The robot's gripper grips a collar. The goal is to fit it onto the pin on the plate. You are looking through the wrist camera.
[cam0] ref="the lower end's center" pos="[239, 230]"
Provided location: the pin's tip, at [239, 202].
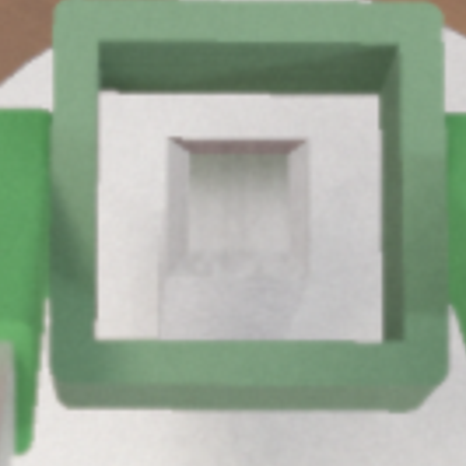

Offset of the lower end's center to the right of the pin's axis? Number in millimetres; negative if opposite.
-0.5

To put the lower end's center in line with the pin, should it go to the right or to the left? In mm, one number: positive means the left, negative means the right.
-0.5

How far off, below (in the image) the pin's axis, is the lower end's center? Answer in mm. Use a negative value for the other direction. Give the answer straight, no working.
4.8

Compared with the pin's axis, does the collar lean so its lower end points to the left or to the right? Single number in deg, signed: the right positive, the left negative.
0

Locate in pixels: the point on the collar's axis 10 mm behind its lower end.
[246, 201]

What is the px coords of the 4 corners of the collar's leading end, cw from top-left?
[60, 54], [418, 58], [425, 413], [54, 410]

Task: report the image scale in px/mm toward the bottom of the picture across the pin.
11.2

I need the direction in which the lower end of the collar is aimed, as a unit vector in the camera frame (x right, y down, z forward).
[-0.02, 0.20, 0.98]

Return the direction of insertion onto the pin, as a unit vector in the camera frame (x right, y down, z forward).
[-0.03, 0.20, 0.98]

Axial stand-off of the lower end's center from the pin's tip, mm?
Unclear when looking along the axis: probably 0 to 13 mm. A side view would help.

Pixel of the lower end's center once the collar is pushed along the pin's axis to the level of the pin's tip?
[233, 256]
